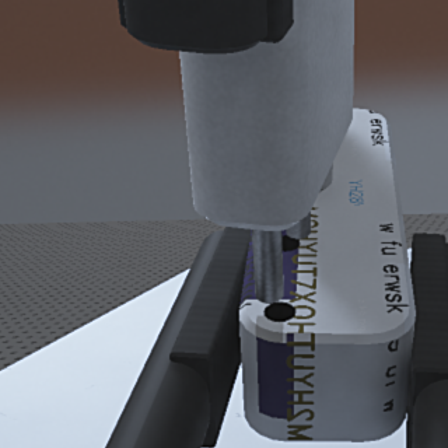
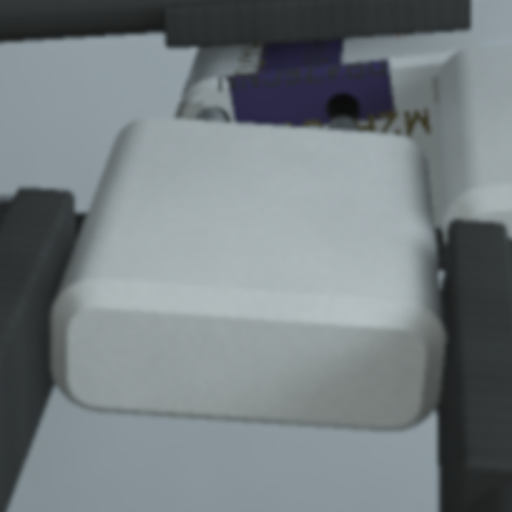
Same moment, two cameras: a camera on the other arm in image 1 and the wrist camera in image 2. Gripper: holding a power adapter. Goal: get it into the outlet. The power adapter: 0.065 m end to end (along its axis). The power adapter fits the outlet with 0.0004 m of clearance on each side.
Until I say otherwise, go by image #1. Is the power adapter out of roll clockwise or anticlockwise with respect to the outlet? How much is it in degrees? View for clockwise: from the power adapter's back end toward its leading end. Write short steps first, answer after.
Across its leading end, its midline runs from [272, 262] to [297, 265]
Matched to the outlet, that would run from [272, 264] to [297, 264]
So it's rolled about 12° clockwise
Answer: clockwise, 12 deg
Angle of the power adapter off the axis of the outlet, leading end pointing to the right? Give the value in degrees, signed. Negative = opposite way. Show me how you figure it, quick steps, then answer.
Leading end at [285, 264]
30 mm back along its center line: [279, 93]
If it were straight, that would be at [283, 96]
The difference has a component of 3.8 px to the left
At about 6.84 px/mm, that's 3.8 / 6.84 = 0.6 mm
Its back end leans asin(0.6 / 30) = 1° that way, so its leading end points to the right
Answer: 1
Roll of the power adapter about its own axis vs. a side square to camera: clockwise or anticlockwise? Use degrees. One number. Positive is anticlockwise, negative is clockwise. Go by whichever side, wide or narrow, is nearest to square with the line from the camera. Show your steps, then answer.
Across its leading end, its midline runs from [272, 262] to [297, 265]
Square to the camera, that would run from [272, 264] to [297, 263]
So it's rolled about 15° clockwise
Answer: -15
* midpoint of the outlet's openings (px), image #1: [283, 275]
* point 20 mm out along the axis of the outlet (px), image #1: [281, 170]
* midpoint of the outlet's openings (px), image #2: [277, 115]
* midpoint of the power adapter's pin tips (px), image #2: [277, 124]
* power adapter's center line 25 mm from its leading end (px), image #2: [267, 199]
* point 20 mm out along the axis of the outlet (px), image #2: [266, 176]
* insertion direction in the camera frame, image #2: [0.05, -0.43, 0.90]
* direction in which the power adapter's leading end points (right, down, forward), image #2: [0.02, -0.41, 0.91]
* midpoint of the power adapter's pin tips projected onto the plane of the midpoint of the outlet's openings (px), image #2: [278, 117]
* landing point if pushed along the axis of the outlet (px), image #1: [285, 275]
